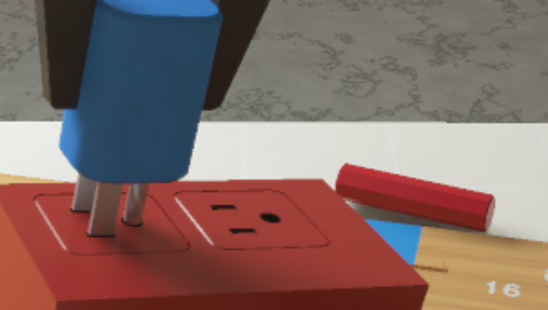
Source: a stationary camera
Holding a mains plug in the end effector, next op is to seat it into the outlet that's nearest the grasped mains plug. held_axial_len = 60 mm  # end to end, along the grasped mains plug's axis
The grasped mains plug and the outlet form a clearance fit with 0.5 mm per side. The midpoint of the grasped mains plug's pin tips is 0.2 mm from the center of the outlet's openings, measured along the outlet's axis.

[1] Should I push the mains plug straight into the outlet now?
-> Yes. It's lined up and straight, so slide it straight in.

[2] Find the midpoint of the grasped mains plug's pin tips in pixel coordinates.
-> (110,222)

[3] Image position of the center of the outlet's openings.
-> (111,222)

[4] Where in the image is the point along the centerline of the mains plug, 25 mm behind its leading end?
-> (128,133)

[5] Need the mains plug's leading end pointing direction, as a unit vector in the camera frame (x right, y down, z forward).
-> [-0.14, 0.87, 0.47]

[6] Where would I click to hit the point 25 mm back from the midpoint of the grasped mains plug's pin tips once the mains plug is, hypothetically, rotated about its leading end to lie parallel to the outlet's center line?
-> (127,133)

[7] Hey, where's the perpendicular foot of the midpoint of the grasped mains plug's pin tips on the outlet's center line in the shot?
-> (111,221)

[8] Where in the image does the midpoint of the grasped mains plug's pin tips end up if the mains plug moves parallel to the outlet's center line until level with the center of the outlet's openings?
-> (110,222)

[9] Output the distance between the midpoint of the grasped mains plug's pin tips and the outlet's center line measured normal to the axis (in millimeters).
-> 0.4
